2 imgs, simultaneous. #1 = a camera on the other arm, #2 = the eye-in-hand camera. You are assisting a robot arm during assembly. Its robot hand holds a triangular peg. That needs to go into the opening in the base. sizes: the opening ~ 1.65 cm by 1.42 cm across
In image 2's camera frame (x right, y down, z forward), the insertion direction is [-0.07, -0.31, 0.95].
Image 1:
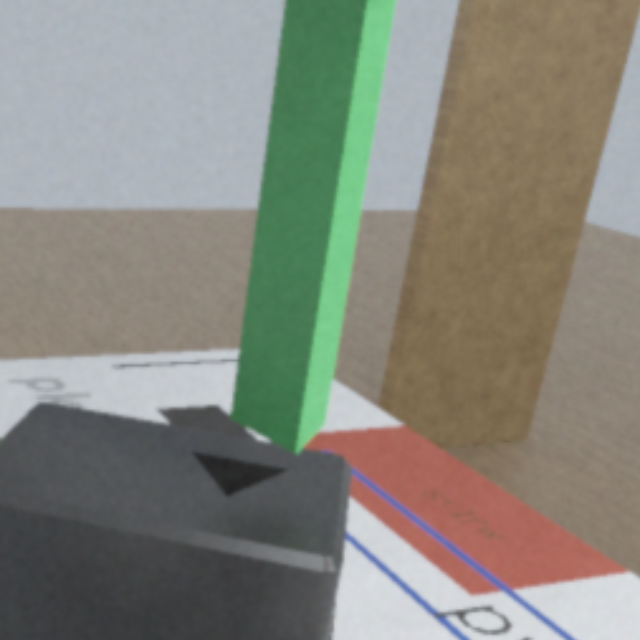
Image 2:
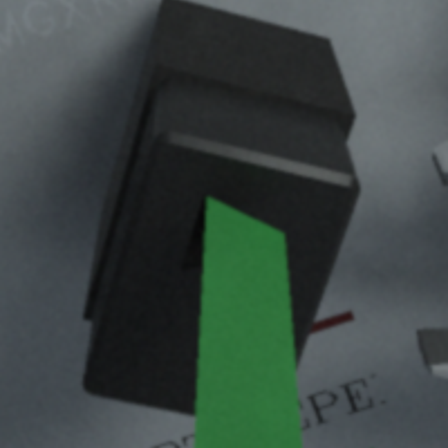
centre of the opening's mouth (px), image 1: x=235, y=471
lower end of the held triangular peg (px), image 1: x=283, y=432
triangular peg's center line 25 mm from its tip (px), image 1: x=307, y=273
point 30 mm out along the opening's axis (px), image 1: x=262, y=290
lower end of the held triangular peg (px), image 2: x=233, y=235
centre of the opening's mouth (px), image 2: x=216, y=239
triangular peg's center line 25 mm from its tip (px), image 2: x=233, y=318
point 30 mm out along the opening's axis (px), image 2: x=219, y=337
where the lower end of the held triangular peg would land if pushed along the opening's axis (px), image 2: x=232, y=210
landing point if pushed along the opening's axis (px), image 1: x=274, y=482
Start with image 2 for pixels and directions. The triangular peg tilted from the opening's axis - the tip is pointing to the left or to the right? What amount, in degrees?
2 degrees right
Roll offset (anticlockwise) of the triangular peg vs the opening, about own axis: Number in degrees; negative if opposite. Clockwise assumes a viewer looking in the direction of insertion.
17
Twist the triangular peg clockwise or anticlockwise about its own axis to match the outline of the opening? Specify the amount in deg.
17 degrees clockwise
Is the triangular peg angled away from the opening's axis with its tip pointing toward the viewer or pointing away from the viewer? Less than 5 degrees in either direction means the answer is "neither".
neither
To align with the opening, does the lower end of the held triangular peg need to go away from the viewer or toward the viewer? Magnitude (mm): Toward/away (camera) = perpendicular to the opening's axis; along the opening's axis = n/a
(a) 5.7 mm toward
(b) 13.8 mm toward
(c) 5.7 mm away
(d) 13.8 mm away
c
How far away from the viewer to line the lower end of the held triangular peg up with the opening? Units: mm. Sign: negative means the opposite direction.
5.7
